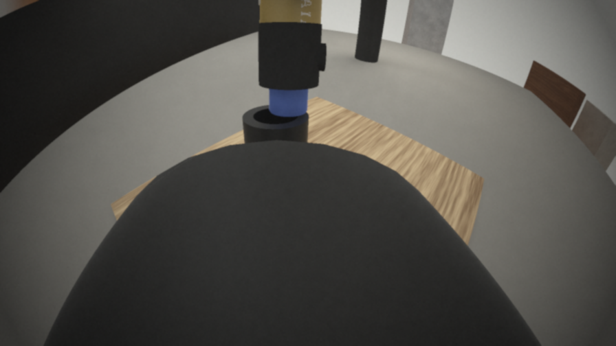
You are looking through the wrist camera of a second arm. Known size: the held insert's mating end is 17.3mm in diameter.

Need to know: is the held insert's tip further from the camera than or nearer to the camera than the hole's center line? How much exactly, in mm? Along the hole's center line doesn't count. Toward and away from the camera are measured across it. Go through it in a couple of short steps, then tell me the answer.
Tip at (288, 110), hole at (275, 115)
Gap along the axis ≈ 0.4 mm
Pushed straight in, it lands at (288, 111)
Its miss has a component of 3.8 px further from the camera
Scale that way ≈ 0.8 px/mm
Offset = 3.8 / 0.8 = 4.7 mm
So: Further, 4.7 mm
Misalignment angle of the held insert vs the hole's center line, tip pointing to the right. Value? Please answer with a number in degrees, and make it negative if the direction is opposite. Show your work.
Tip at (288, 110)
30 mm back along its center line: (289, 44)
If it were straight, that would be at (289, 45)
The difference has a component of 0.1 px to the left
At about 2.4 px/mm, that's 0.1 / 2.4 = 0.0 mm
Its back end leans asin(0.0 / 30) = 0° that way
So: 0
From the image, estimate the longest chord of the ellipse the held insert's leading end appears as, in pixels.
36 px
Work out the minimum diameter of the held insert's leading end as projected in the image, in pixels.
11 px
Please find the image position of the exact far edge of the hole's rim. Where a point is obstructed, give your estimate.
(276, 107)
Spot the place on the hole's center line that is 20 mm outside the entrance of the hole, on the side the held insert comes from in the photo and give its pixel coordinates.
(275, 70)
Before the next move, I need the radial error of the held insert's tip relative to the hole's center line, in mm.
7.4 mm
